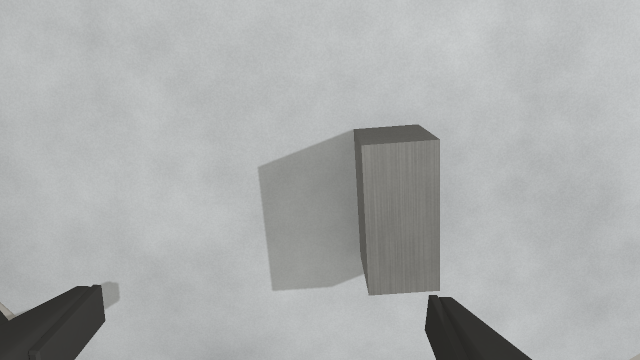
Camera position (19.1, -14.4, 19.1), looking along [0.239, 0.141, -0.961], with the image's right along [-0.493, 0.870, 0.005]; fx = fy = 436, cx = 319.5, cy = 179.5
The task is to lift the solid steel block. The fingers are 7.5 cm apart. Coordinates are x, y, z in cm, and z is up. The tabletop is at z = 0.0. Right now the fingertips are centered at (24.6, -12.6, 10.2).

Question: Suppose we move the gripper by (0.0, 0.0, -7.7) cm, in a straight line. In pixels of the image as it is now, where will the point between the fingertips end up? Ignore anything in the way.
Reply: (287, 200)

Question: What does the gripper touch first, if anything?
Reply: The solid steel block
